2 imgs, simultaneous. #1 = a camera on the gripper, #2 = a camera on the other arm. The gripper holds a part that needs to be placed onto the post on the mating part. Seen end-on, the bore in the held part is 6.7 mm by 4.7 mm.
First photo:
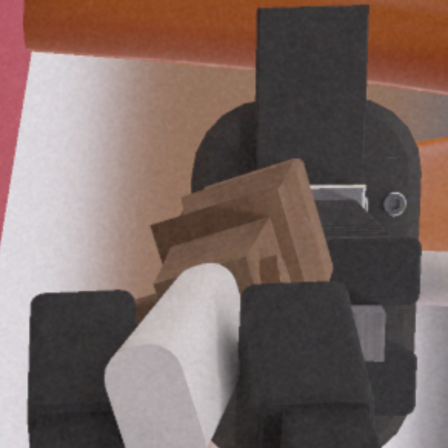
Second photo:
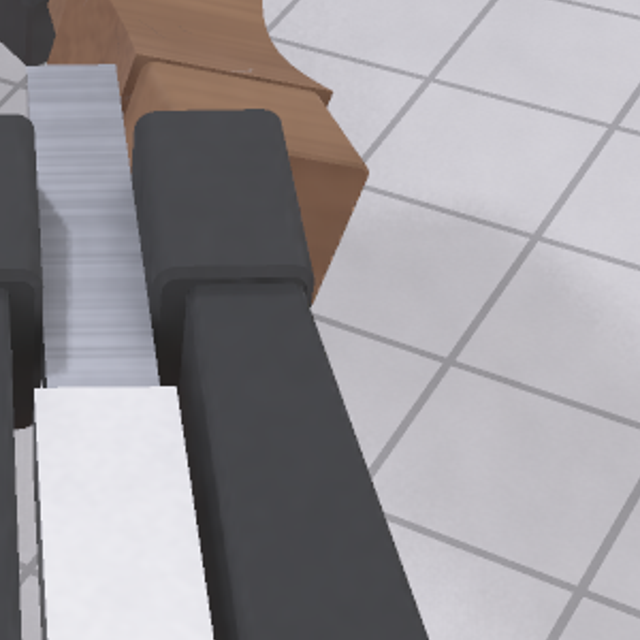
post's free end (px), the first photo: (368, 337)
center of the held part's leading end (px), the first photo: (267, 230)
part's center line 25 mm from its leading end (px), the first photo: (244, 267)
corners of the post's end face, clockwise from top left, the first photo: (352, 313), (385, 313), (383, 361), (350, 361)
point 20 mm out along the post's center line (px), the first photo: (373, 352)
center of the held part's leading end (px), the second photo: (249, 227)
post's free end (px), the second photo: (70, 91)
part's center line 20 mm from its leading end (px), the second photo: (183, 108)
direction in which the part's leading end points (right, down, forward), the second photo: [0.11, 0.55, -0.83]
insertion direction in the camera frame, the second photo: [-0.03, 0.61, -0.79]
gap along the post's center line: 1.7 mm
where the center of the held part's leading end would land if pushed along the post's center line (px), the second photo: (252, 239)
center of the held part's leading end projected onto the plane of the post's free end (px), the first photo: (268, 230)

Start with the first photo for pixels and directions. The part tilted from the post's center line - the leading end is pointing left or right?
right

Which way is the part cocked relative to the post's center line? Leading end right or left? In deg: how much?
3° right

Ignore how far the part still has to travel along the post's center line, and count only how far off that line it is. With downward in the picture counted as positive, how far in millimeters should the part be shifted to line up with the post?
+13.7 mm

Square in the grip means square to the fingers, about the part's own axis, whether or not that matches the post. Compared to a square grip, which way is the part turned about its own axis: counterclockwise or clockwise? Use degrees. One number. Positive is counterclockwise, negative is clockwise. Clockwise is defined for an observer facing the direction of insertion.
17

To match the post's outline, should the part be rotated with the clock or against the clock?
with

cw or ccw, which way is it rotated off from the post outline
ccw

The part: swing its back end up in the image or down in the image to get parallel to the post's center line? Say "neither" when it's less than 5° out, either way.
up

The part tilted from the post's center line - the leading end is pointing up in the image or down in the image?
up

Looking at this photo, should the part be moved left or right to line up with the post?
It should be moved right.

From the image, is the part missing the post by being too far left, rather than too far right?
Yes

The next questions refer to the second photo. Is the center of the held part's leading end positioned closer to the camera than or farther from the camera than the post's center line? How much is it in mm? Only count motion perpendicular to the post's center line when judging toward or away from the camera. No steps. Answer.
15.4 mm farther

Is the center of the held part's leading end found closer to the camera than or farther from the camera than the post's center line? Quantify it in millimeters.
15.4 mm farther

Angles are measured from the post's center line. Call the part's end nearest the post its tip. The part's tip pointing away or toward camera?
toward

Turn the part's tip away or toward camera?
away
